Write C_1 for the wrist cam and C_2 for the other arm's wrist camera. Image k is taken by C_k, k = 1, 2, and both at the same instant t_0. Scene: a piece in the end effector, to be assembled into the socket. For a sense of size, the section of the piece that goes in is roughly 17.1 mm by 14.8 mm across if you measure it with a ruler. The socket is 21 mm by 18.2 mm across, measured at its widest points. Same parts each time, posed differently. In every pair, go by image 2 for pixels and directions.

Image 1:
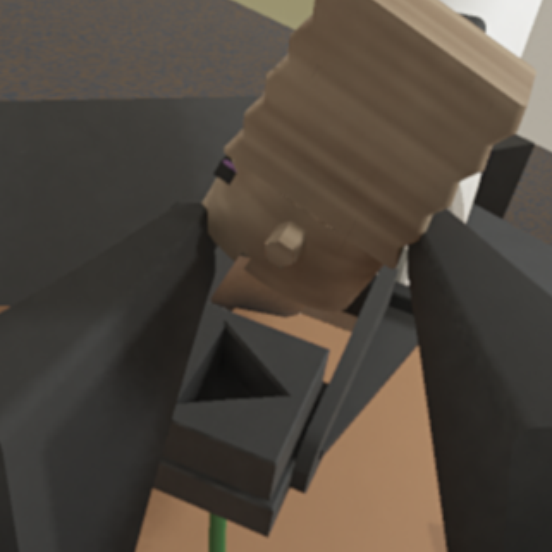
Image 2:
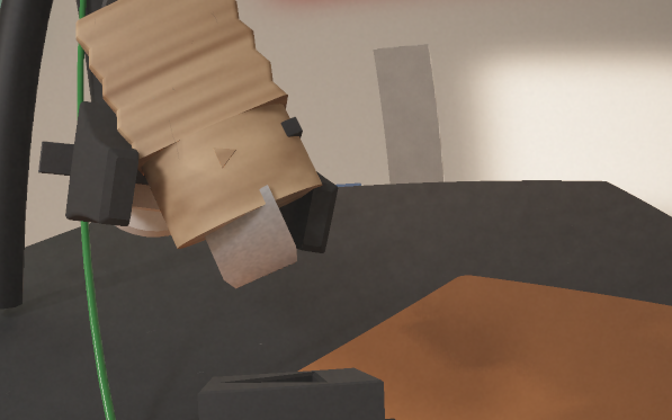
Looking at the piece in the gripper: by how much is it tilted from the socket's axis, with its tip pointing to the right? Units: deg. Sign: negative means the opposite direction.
19.5

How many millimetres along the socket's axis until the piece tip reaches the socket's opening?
21 mm

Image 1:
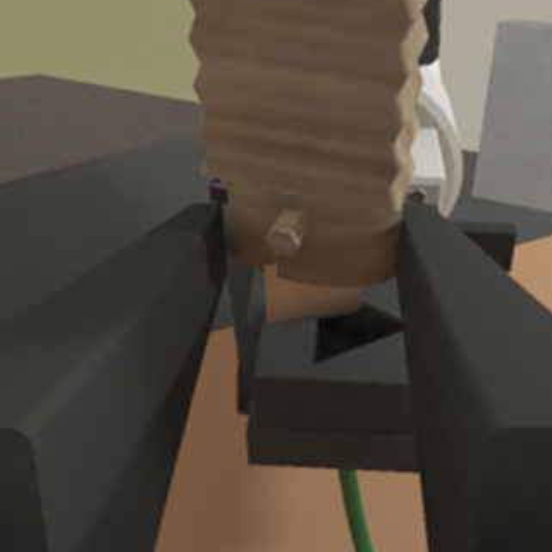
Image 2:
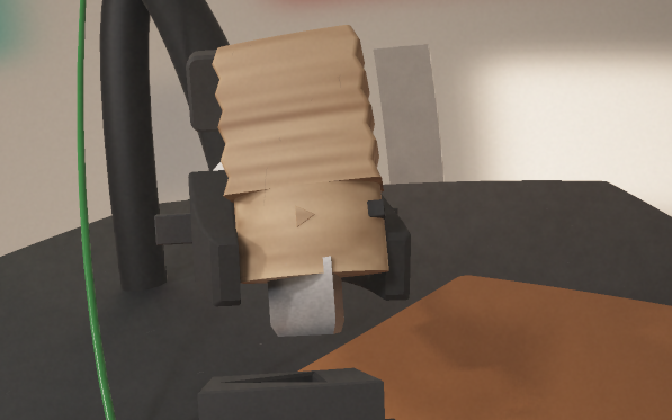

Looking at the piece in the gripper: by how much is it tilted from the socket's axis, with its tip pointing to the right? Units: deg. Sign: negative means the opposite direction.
0.0

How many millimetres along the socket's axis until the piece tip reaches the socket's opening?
8 mm

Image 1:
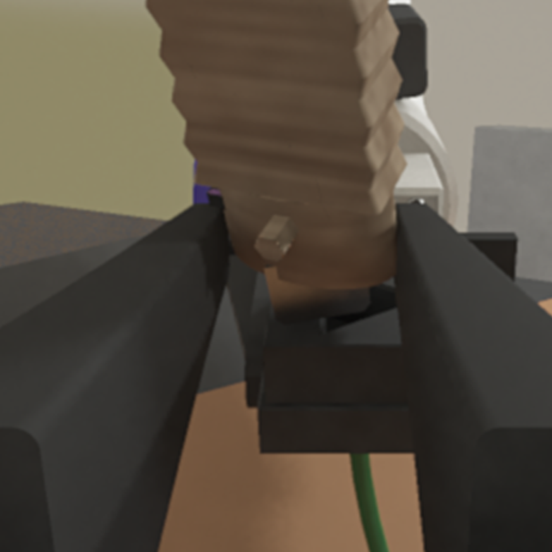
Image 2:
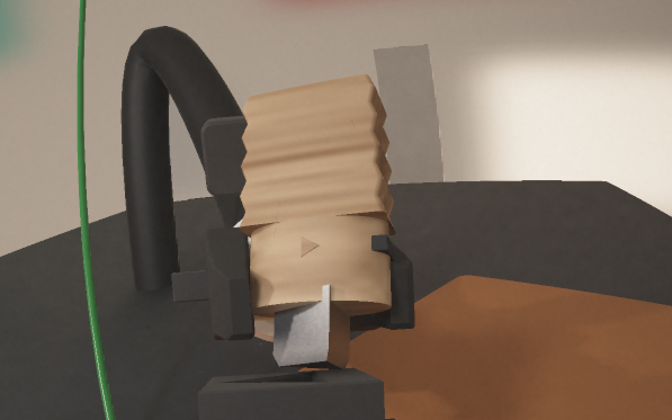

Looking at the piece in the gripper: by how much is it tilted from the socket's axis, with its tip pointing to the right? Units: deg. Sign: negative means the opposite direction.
-5.1

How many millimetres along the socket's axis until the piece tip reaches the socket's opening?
2 mm

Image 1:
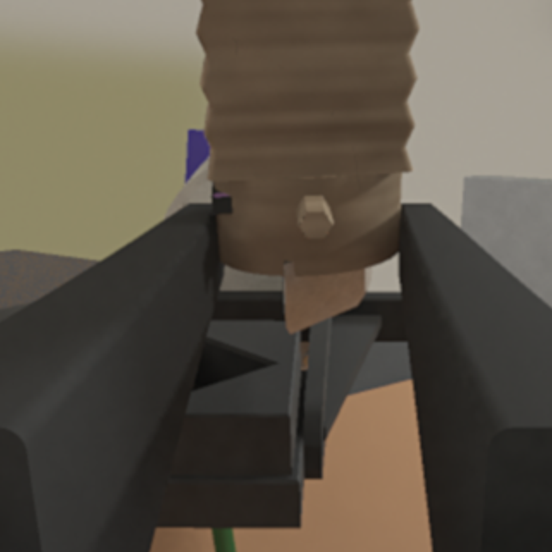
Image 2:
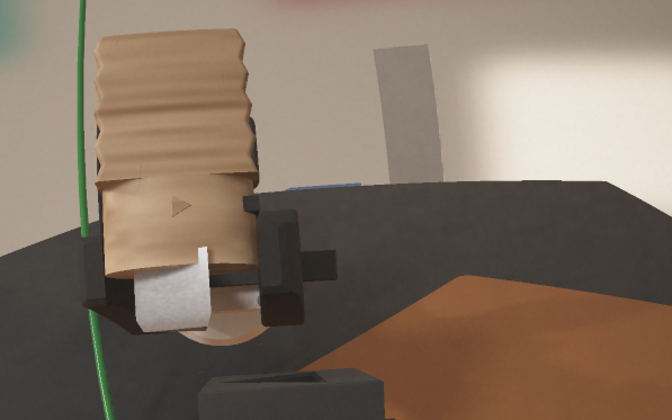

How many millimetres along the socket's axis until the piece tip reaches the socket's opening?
11 mm

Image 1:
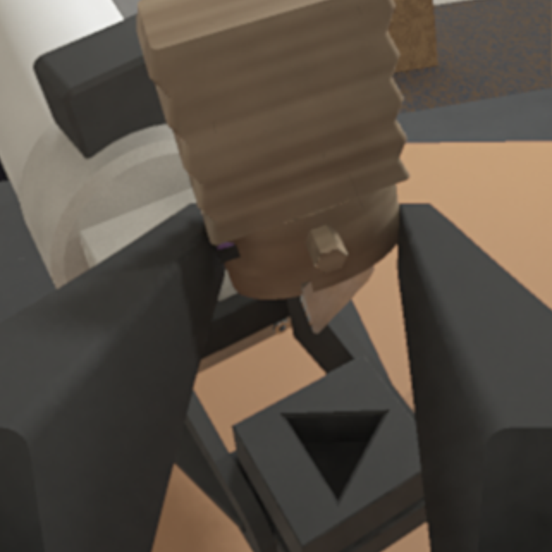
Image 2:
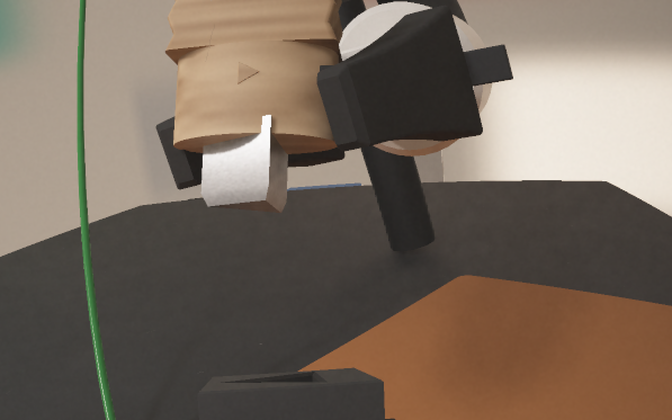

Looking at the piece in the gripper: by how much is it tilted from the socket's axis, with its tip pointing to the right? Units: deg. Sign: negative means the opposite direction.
-7.1

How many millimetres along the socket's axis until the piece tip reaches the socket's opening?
33 mm
